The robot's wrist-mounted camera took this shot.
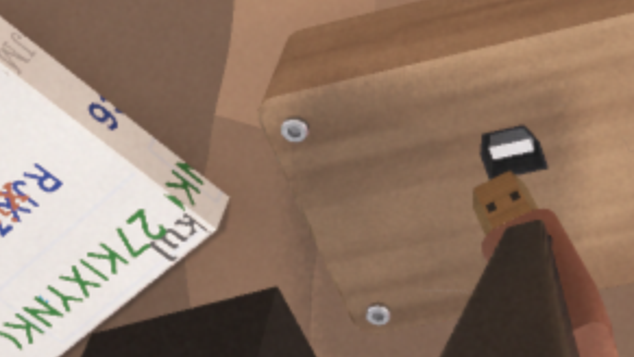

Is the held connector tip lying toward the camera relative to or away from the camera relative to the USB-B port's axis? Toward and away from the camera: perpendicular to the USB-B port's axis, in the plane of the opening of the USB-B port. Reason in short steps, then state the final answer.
Tip at (499, 197), USB-B port at (511, 152)
Gap along the axis ≈ 15.1 mm
Pushed straight in, it lands at (504, 135)
Its miss has a component of 16.2 px toward the camera
Scale that way ≈ 5.4 px/mm
Offset = 16.2 / 5.4 = 3.0 mm
=> toward
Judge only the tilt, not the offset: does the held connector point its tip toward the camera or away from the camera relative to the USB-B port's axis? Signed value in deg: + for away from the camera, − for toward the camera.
3
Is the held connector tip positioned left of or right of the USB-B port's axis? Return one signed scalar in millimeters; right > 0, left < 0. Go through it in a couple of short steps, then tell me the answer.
Tip at (499, 197), USB-B port at (511, 152)
Gap along the axis ≈ 15.1 mm
Pushed straight in, it lands at (504, 135)
Its miss has a component of 8.1 px left
Scale that way ≈ 6.57 px/mm
Offset = 8.1 / 6.57 = 1.2 mm
=> -1.2
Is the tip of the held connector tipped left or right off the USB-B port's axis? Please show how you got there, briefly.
Tip at (499, 197)
10 mm back along its center line: (520, 239)
If it were straight, that would be at (495, 243)
The difference has a component of 24.8 px right
At about 7.51 px/mm, that's 24.8 / 7.51 = 3.3 mm
Its rear end leans asin(3.3 / 10) = 19° that way, so its tip points left
=> left
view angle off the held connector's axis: 39°
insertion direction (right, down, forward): [0.02, -0.47, 0.88]
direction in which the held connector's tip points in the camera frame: [-0.32, -0.42, 0.85]
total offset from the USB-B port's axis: 3.2 mm
